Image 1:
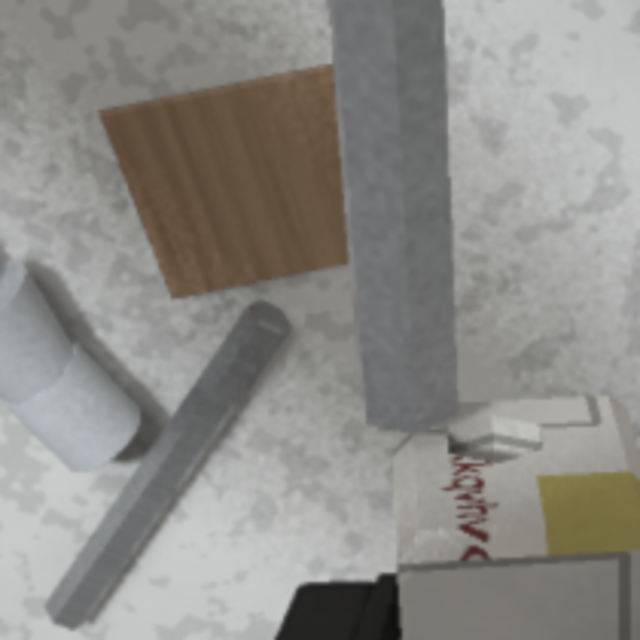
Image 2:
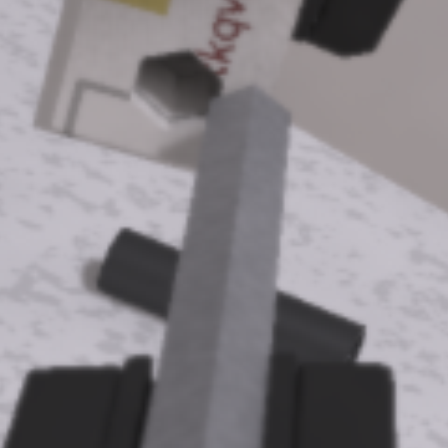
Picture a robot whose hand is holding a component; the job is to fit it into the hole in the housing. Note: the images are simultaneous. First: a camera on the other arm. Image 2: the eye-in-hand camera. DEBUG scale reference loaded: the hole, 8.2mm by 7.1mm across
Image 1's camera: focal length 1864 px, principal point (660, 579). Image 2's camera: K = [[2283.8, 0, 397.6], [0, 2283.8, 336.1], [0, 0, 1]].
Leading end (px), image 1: (409, 407)
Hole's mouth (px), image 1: (495, 439)
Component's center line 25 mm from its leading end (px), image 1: (390, 94)
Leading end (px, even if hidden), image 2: (247, 126)
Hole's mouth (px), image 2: (177, 90)
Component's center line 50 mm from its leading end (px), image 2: (211, 382)
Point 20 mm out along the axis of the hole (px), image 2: (143, 225)
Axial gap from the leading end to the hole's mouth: 3 mm
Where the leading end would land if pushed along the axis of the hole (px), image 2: (251, 107)
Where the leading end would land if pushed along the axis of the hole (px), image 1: (411, 446)

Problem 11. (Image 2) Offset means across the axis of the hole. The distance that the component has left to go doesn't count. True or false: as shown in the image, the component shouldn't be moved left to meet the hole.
False

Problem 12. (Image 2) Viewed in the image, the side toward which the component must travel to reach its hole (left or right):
Left

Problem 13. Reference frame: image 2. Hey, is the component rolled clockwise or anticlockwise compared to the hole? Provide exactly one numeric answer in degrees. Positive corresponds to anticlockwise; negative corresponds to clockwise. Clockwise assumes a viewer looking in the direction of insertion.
7

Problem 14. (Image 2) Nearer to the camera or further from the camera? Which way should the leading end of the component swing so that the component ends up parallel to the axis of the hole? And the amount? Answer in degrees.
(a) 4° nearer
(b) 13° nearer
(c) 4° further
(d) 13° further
b

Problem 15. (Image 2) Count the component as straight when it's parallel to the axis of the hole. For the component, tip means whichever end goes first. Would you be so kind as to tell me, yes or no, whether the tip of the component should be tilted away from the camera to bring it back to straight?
No
